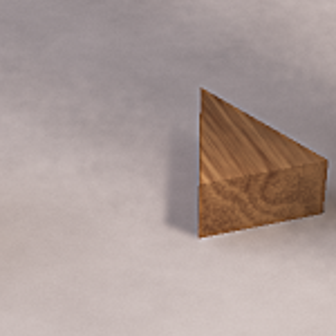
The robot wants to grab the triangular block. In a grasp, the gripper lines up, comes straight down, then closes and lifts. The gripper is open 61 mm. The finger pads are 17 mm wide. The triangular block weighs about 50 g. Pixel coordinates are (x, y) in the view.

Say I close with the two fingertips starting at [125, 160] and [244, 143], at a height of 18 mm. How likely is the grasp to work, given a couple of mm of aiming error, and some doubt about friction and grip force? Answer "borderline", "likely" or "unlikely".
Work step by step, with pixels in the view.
Way in: a finger hits the triangular block at [253, 132].
Answer: unlikely
